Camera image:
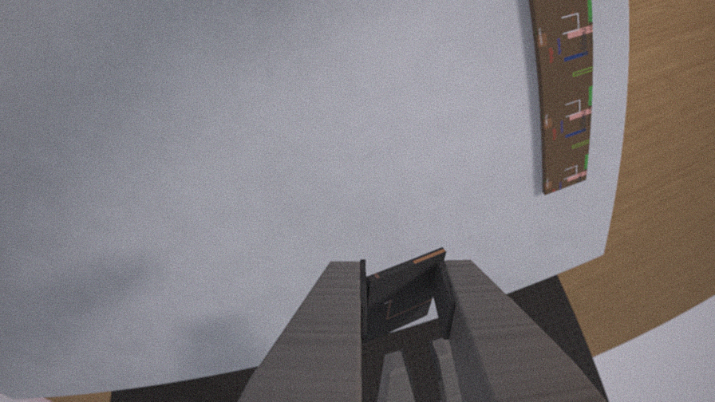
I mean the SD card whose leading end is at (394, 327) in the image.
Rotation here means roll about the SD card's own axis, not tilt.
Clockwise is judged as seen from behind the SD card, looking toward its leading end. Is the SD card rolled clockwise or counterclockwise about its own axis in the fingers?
Counterclockwise
